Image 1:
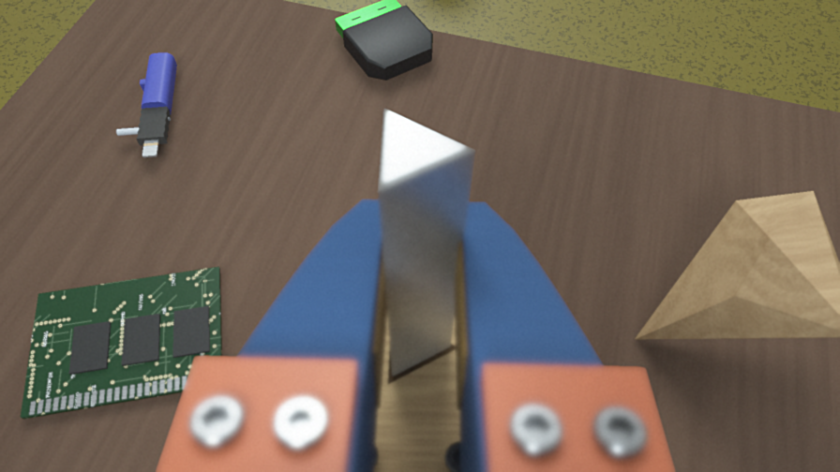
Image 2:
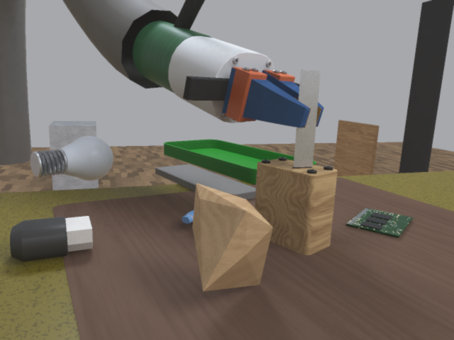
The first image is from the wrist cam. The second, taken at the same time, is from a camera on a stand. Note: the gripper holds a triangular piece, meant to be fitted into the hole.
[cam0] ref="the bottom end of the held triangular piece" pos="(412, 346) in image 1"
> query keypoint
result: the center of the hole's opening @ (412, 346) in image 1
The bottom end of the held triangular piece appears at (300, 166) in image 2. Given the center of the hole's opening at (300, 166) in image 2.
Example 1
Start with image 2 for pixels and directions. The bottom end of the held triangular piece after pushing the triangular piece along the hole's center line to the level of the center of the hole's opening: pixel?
(300, 166)
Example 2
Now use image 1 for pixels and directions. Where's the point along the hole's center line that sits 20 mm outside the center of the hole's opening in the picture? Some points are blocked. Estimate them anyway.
(412, 302)
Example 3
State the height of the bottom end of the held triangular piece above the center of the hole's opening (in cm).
0.0
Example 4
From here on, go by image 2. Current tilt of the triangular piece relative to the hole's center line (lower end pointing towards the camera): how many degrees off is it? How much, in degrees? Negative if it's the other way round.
0
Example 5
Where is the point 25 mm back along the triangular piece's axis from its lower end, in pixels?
(303, 128)
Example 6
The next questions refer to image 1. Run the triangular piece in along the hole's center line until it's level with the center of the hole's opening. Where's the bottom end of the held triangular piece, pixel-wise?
(412, 346)
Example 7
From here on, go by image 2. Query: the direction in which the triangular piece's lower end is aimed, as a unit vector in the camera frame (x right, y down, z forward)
[-0.03, 0.98, 0.21]
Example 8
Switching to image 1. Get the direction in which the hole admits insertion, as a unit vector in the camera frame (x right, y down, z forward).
[-0.01, 0.54, 0.84]
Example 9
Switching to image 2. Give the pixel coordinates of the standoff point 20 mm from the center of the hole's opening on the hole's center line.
(302, 136)
